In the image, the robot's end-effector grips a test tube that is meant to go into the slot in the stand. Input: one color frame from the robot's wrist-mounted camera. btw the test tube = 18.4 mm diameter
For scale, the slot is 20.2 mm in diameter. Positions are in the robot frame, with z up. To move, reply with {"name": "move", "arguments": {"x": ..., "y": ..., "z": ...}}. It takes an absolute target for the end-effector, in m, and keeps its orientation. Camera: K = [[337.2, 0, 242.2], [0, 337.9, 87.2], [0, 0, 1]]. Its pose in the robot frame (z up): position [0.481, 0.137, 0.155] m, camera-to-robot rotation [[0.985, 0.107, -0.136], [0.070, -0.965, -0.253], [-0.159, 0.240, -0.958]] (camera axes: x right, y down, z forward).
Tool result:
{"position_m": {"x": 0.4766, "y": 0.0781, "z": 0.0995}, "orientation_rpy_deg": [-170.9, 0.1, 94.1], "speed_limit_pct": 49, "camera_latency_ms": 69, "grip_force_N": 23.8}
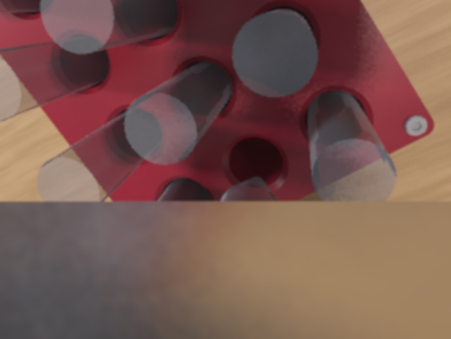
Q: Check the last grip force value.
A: 23.8 N
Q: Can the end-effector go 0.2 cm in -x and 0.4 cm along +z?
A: {"name": "move", "arguments": {"x": 0.4746, "y": 0.0781, "z": 0.1035}}
